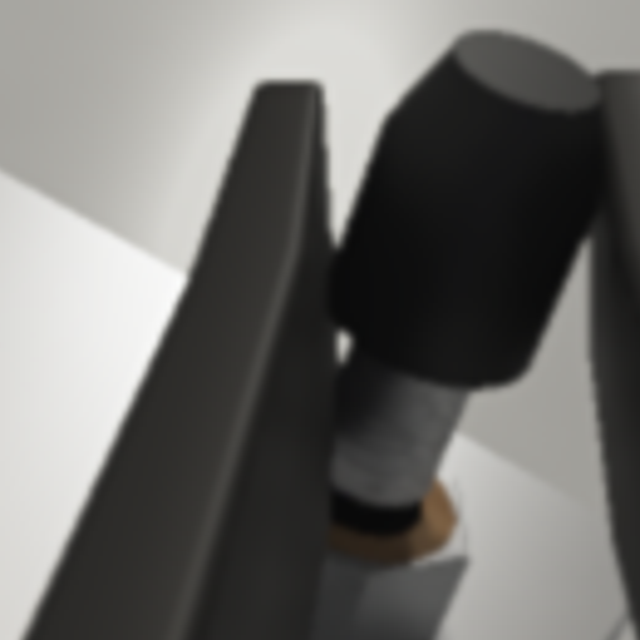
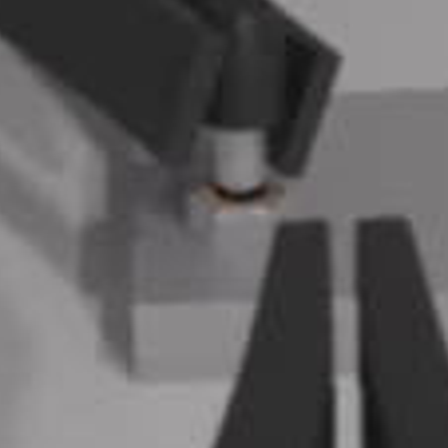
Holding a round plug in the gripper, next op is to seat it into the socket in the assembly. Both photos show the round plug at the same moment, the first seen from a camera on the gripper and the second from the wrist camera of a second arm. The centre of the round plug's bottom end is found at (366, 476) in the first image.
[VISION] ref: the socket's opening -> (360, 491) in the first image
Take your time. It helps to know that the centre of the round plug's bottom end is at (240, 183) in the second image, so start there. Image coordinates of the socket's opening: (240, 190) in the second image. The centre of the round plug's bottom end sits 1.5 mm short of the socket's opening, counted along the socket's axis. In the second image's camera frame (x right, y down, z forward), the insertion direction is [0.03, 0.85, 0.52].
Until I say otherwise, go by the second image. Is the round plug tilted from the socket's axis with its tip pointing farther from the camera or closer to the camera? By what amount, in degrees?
farther, 1°

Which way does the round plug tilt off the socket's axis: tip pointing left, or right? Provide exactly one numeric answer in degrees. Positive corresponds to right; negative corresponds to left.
0

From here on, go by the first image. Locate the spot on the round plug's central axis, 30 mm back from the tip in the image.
(505, 124)

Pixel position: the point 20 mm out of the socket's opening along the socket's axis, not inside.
(449, 268)

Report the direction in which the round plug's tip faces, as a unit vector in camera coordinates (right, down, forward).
[-0.28, 0.84, 0.47]

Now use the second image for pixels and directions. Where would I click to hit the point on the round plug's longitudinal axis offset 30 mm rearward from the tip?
(238, 26)

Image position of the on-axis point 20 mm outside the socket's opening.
(238, 88)

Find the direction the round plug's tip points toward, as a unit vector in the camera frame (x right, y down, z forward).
[0.02, 0.85, 0.53]

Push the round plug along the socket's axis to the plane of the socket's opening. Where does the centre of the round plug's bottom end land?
(240, 190)

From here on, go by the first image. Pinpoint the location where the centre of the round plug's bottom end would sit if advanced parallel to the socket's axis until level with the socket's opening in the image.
(360, 492)
